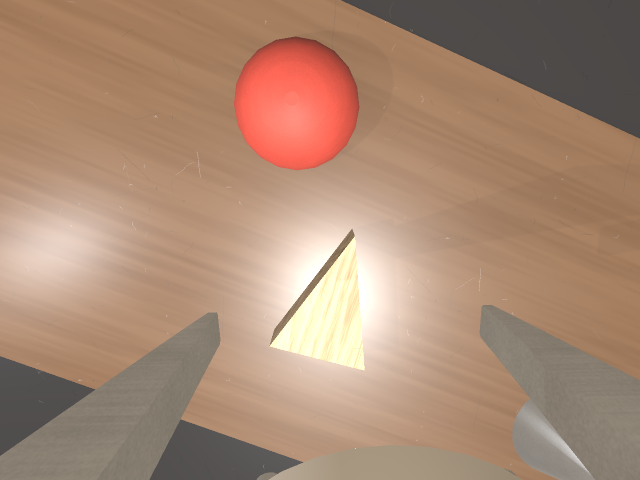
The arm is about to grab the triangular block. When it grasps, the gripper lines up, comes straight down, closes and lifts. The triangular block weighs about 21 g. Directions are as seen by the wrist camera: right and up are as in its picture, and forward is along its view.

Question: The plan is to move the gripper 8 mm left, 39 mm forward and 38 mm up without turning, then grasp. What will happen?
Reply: It's held firmly, and lifts cleanly.
